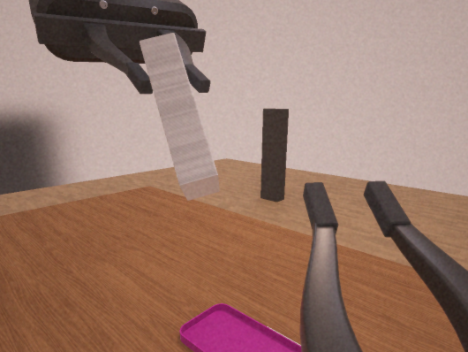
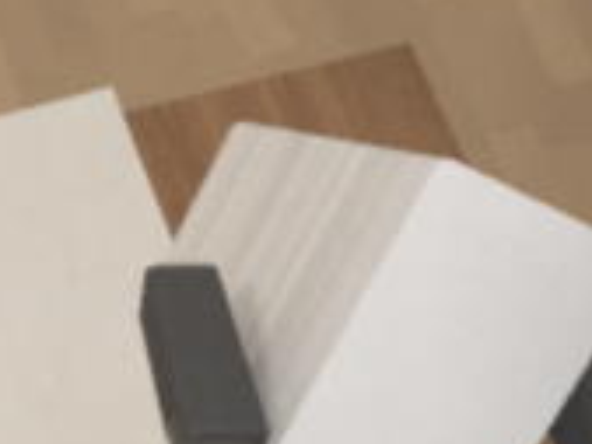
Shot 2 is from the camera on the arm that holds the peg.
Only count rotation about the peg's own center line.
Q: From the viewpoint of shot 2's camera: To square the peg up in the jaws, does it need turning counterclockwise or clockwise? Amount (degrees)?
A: counterclockwise, 26.2 deg
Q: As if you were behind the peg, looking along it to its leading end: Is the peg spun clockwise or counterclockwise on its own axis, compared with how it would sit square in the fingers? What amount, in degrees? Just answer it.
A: clockwise, 26.2 deg
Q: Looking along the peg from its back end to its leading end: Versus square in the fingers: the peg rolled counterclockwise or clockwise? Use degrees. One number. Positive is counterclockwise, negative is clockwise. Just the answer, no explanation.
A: -26.2
